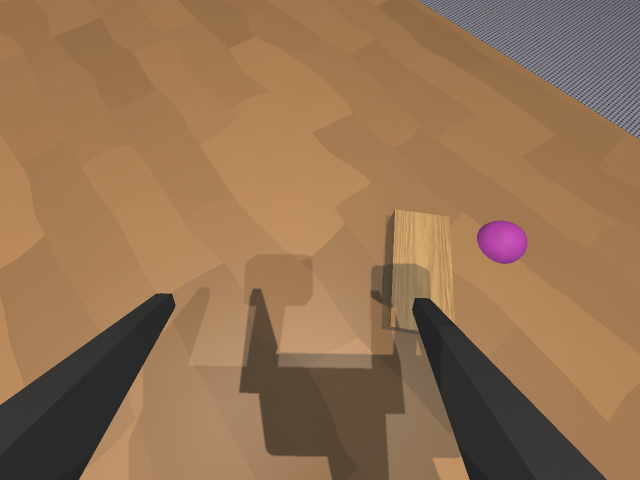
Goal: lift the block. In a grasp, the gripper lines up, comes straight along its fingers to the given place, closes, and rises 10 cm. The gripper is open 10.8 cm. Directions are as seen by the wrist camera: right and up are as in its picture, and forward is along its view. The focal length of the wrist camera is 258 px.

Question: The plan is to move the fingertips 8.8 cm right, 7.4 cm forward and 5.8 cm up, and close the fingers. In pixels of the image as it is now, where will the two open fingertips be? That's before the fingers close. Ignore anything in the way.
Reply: (350, 197) and (496, 200)

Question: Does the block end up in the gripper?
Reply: No

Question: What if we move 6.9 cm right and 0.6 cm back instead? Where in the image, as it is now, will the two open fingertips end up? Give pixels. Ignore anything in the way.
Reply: (328, 302) and (579, 306)

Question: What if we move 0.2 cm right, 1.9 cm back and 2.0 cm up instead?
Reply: (150, 257) and (437, 262)

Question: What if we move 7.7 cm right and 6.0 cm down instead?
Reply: (346, 432) and (584, 435)

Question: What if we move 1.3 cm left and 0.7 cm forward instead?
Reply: (154, 296) and (380, 300)
